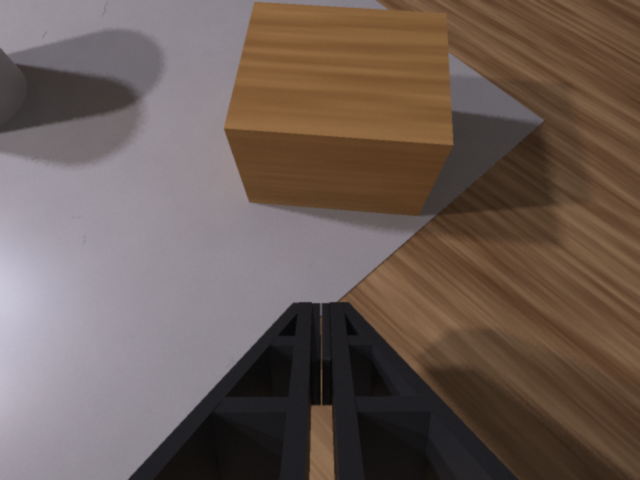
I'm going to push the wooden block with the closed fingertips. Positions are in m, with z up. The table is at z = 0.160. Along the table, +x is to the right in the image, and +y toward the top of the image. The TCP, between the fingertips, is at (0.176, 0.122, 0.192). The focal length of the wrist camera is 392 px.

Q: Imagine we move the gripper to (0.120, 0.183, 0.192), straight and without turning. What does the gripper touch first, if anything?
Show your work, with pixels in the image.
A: Path of the gripper's tip: (321, 323) to (149, 135)
Height above the table: 0.032 m to 0.032 m
Nothing is in the way.
Answer: Nothing

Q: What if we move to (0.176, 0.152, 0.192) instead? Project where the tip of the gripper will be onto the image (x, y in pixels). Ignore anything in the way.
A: (320, 220)

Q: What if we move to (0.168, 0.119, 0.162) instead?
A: (295, 350)
